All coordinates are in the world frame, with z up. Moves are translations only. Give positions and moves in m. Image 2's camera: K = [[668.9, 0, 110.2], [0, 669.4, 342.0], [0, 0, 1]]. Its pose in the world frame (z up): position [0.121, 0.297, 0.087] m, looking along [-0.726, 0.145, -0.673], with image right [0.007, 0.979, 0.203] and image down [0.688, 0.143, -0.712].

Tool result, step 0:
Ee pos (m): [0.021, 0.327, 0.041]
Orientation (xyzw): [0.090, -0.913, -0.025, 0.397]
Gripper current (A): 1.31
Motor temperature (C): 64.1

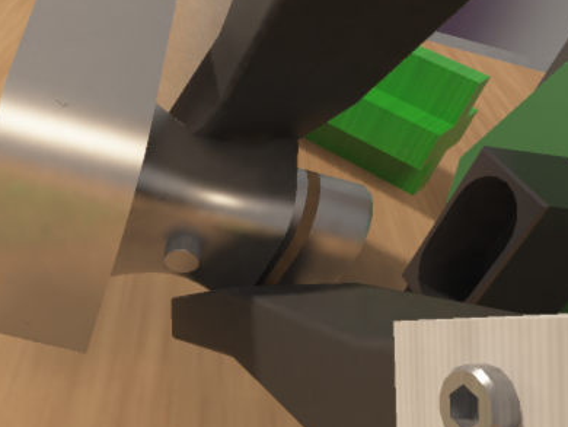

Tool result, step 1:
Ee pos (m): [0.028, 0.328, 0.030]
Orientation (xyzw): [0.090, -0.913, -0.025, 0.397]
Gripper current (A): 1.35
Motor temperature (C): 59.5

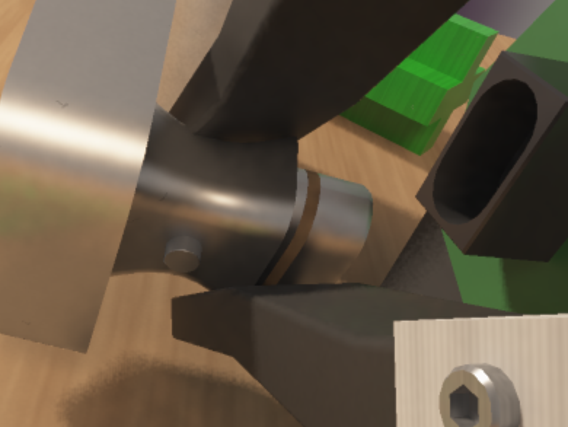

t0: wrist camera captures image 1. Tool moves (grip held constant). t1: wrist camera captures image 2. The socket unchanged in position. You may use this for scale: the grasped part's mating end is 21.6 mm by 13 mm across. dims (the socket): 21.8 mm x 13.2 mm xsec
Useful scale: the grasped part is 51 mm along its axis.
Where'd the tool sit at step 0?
[0.021, 0.327, 0.041]
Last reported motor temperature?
59.5 C
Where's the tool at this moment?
[0.028, 0.328, 0.030]
